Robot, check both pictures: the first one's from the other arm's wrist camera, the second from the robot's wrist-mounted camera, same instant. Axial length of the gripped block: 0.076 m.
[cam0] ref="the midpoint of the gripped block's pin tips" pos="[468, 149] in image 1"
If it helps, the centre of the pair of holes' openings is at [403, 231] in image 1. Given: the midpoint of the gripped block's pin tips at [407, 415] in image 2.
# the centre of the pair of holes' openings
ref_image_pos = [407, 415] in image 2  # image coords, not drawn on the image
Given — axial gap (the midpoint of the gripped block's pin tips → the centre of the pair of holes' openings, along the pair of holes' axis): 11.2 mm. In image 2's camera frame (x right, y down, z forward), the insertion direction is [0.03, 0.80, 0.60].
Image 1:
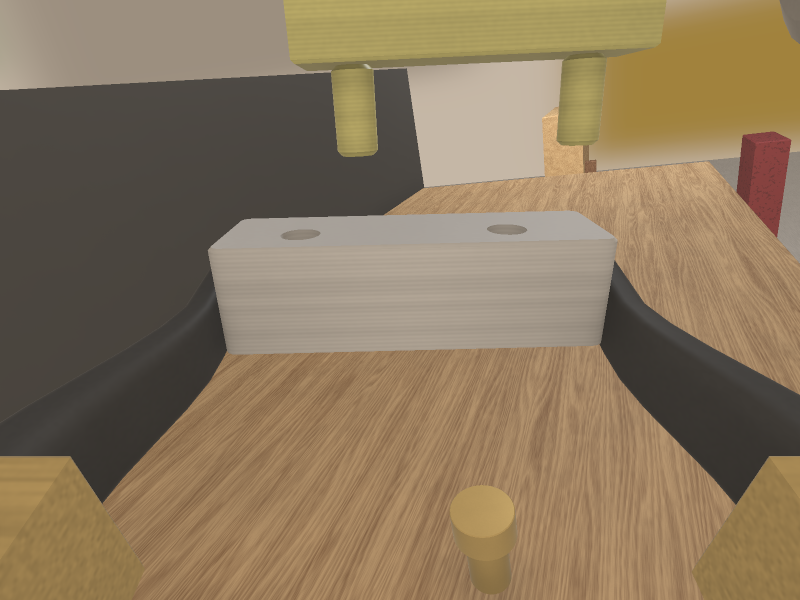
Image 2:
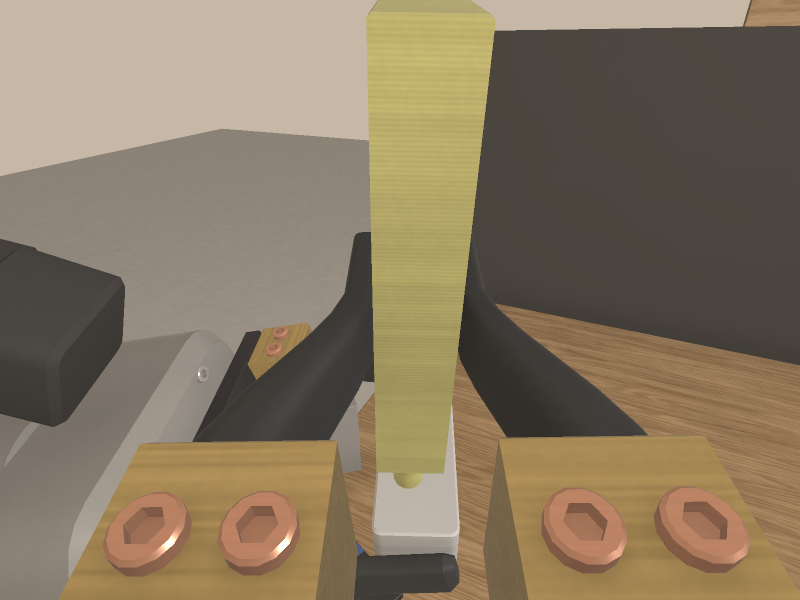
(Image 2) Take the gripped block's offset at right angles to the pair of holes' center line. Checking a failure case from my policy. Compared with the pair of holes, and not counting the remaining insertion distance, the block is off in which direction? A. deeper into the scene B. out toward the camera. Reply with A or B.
B
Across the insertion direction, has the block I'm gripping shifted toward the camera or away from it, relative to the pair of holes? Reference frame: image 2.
It has shifted toward the camera.
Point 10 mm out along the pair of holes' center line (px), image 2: [407, 387]
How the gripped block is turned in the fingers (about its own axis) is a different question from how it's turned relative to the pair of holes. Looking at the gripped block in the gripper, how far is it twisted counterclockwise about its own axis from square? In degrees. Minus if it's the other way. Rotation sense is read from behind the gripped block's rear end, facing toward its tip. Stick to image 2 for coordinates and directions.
0
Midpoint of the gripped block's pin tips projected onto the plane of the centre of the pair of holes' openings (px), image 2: [408, 447]
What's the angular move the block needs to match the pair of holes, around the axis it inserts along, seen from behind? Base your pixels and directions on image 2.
2 degrees clockwise
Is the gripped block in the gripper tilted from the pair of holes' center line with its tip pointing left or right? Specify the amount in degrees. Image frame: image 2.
2° left
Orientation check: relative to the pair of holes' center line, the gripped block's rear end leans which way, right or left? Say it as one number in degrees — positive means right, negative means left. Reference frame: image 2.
2
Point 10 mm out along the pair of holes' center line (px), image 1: [402, 160]
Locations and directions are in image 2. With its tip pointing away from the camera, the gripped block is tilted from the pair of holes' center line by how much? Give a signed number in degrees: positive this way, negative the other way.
-1
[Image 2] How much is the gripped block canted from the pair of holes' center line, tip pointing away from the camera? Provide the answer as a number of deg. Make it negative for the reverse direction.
-1
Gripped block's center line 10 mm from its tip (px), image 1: [468, 68]
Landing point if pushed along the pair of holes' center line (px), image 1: [465, 229]
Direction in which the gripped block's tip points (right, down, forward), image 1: [0.04, 0.93, 0.36]
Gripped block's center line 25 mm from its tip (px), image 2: [411, 323]
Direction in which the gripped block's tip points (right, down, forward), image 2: [-0.02, 0.81, 0.58]
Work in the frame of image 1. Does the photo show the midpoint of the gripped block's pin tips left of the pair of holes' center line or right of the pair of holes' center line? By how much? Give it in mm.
9.0 mm right
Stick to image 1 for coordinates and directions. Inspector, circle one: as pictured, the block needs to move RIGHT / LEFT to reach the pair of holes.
Left
